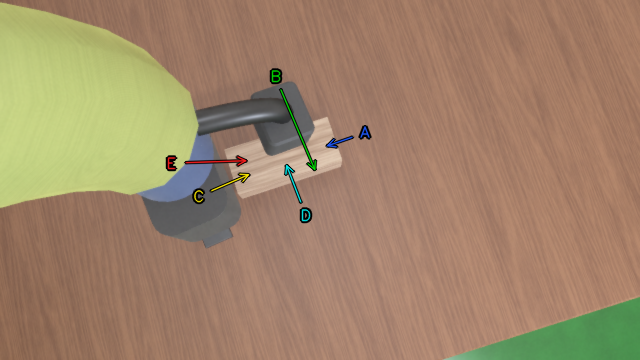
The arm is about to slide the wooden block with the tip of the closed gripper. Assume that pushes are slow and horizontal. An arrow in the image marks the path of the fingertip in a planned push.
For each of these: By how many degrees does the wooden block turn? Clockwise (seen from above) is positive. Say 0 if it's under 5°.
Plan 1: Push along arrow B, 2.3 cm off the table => 47
